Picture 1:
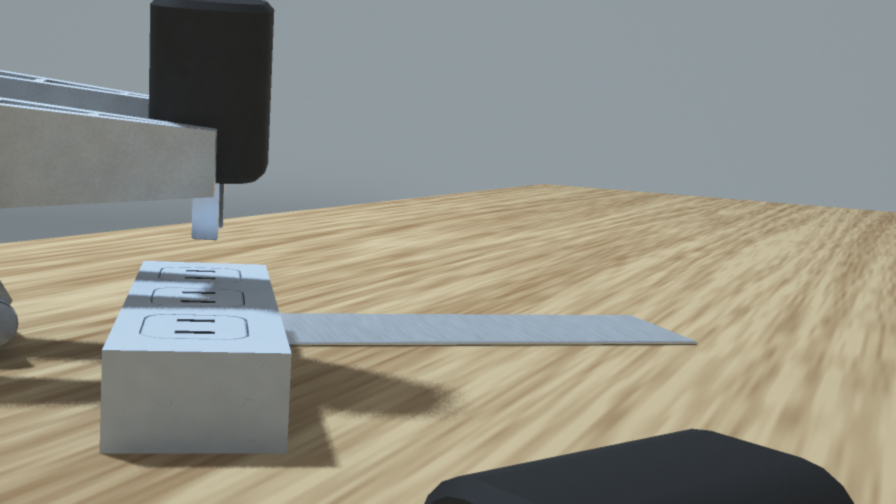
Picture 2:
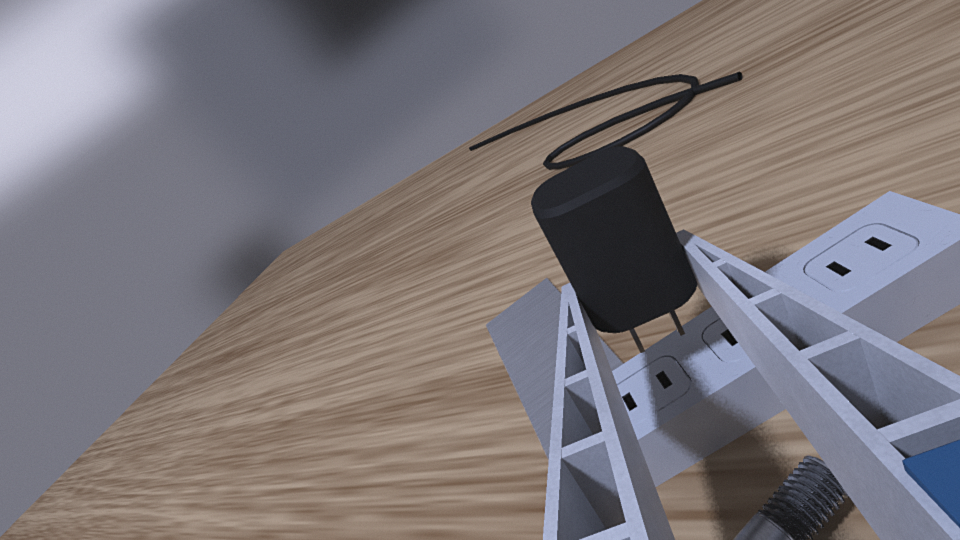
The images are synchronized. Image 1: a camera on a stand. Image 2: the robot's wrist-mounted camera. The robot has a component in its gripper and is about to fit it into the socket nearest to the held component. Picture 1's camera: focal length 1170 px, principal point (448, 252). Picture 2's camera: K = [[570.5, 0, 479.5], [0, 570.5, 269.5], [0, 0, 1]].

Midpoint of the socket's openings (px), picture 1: (200, 274)
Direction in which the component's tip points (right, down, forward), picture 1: [-0.08, 0.97, 0.25]
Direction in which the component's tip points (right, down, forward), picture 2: [0.48, 0.79, 0.38]
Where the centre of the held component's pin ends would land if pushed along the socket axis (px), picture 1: (206, 281)
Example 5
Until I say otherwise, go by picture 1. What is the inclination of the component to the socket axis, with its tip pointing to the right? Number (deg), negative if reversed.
0
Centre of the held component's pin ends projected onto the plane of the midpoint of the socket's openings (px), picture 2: (679, 366)
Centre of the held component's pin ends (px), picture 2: (660, 338)
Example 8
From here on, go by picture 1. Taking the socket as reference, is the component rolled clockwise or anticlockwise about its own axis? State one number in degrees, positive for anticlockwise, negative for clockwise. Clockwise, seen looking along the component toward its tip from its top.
-6
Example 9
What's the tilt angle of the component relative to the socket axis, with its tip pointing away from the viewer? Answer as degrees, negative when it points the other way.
8
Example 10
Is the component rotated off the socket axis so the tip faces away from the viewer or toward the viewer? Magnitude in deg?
Away, 8°
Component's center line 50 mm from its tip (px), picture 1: (213, 32)
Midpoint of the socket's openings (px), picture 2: (646, 390)
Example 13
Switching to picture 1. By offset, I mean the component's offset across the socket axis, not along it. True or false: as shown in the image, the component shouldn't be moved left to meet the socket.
False
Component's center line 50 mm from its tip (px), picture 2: (594, 201)
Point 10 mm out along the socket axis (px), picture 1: (201, 236)
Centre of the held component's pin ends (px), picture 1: (207, 233)
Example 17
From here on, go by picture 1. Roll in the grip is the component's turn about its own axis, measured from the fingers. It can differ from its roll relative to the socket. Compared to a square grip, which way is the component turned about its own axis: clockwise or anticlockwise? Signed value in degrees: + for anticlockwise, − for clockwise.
0
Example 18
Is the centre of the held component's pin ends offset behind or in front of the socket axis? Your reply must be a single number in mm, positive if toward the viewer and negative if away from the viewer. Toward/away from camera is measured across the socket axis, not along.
12.7
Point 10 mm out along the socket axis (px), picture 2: (630, 369)
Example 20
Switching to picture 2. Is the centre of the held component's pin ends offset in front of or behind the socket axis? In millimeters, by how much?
Behind, 1.3 mm
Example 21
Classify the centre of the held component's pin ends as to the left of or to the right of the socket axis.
Right
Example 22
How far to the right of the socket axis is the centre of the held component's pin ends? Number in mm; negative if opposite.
12.7
